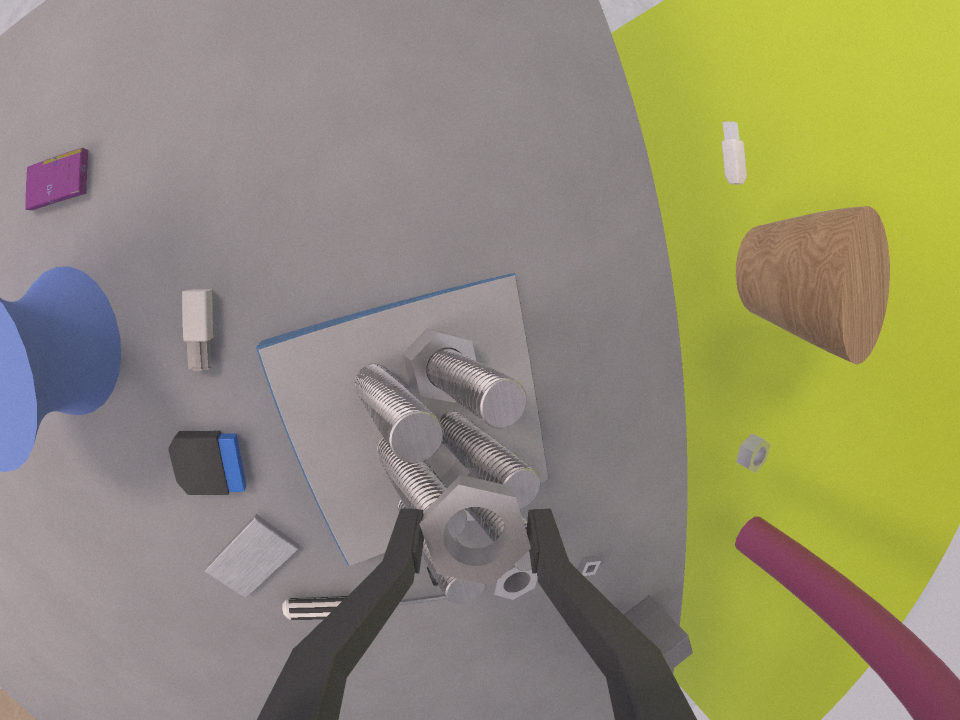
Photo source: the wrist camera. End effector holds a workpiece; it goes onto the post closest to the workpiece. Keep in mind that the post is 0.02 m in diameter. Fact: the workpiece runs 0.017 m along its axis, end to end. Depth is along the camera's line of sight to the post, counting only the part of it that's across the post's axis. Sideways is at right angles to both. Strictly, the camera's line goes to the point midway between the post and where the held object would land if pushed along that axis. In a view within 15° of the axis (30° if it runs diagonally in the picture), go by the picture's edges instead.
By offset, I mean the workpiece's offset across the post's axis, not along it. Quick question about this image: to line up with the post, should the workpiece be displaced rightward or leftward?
It should be displaced leftward.

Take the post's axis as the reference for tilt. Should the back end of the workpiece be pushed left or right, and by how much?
Right, 12°

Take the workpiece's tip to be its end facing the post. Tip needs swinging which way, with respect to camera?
Toward the camera.

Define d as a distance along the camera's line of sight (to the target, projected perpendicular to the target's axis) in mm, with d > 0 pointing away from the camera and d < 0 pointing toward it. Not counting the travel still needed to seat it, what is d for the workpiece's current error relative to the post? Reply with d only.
-2.2

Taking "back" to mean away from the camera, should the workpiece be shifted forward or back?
back
